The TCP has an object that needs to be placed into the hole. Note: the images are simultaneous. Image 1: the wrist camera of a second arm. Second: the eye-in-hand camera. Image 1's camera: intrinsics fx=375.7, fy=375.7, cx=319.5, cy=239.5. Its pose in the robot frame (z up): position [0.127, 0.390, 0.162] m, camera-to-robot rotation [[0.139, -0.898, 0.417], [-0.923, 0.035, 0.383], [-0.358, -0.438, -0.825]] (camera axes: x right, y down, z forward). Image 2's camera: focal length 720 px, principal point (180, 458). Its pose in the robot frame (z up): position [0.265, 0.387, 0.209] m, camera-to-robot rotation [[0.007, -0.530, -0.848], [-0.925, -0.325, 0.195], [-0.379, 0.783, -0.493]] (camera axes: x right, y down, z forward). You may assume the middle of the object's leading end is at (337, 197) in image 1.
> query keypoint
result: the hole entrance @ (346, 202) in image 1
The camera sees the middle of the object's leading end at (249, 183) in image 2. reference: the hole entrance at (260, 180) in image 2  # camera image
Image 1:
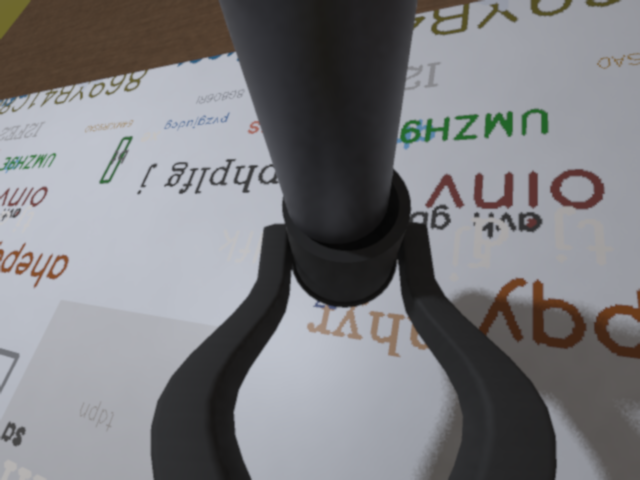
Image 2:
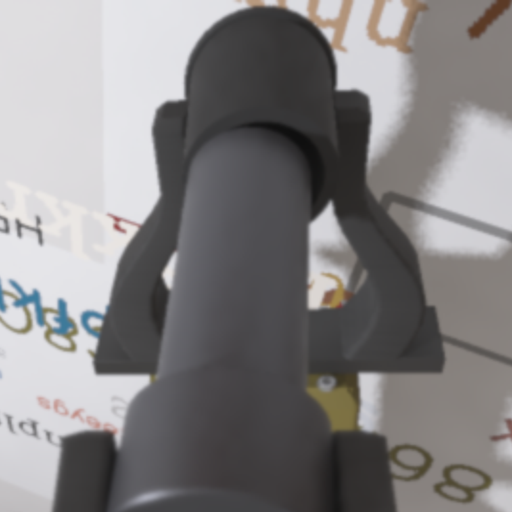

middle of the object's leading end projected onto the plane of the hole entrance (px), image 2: (249, 178)
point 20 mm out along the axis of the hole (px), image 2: (260, 250)
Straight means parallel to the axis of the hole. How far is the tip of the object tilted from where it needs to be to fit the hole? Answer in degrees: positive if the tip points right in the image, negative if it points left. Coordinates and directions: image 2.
+2.8°
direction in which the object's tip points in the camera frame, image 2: [0.11, -0.84, 0.53]
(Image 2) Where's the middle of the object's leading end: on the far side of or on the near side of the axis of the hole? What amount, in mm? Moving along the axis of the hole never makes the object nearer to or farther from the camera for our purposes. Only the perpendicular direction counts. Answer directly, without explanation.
0.4 mm to the near side
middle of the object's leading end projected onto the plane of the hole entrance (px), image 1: (337, 200)
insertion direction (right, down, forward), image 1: [0.04, 0.43, 0.90]
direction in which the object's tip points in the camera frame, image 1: [0.09, 0.43, 0.90]
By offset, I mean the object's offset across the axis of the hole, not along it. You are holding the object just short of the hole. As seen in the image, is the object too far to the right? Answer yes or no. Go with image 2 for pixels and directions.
No
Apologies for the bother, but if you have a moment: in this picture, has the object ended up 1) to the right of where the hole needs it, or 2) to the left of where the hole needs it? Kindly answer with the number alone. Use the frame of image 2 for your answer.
2
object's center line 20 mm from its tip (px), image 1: (332, 141)
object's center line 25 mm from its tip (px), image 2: (241, 272)
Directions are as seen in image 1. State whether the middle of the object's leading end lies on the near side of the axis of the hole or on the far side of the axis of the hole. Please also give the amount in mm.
0.4 mm to the far side
